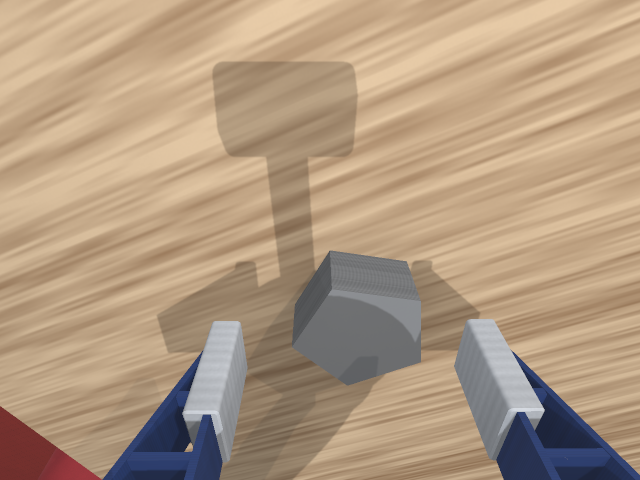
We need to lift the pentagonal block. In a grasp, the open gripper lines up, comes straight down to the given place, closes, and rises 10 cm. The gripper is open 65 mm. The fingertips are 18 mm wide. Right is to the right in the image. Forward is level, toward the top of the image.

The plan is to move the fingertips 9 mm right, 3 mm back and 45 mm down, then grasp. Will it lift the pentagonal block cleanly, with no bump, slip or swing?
Yes.
